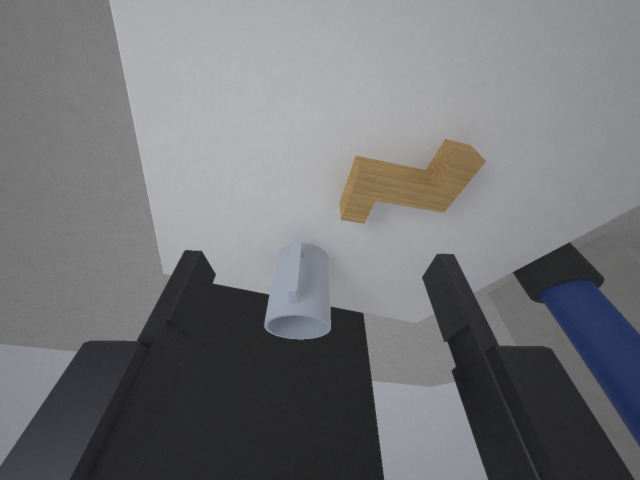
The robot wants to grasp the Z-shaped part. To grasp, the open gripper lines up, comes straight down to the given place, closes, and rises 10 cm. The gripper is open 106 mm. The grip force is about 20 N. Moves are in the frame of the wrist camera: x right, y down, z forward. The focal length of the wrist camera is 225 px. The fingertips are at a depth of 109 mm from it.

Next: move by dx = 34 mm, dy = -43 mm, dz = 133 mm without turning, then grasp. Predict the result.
It's held firmly, and lifts cleanly.

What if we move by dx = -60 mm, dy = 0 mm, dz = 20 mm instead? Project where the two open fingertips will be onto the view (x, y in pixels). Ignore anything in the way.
[121, 259] and [306, 262]

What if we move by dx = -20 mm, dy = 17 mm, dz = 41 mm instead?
[209, 281] and [369, 283]

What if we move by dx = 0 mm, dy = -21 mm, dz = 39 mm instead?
[238, 224] and [400, 226]

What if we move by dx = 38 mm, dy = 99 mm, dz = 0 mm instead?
[287, 467] and [506, 470]
